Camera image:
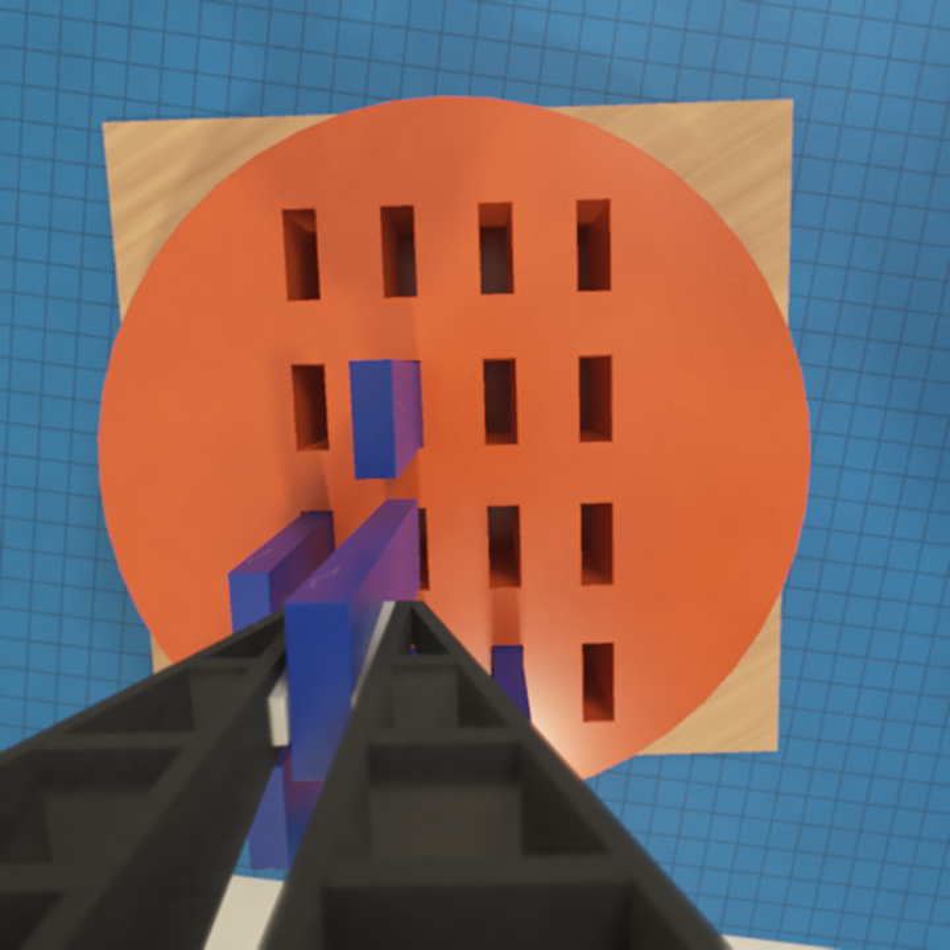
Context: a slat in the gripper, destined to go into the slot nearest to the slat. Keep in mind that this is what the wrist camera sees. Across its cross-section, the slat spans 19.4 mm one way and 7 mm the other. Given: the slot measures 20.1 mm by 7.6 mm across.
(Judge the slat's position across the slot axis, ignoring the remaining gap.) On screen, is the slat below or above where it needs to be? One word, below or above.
above
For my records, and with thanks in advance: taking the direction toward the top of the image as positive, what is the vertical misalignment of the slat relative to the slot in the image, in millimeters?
+5 mm
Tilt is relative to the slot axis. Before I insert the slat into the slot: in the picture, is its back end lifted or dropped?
Lifted
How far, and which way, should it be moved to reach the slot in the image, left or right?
1 mm right
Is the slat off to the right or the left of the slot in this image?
The left
